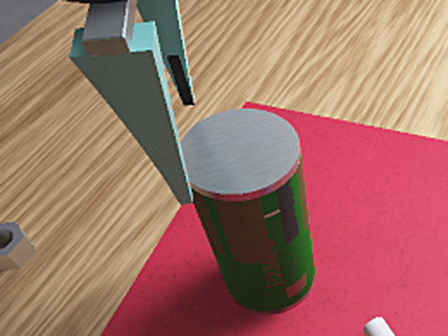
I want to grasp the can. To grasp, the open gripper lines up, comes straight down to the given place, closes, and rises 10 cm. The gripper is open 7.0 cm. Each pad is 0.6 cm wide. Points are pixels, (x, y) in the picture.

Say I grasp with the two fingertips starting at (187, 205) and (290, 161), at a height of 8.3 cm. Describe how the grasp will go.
It's held firmly, and lifts cleanly.
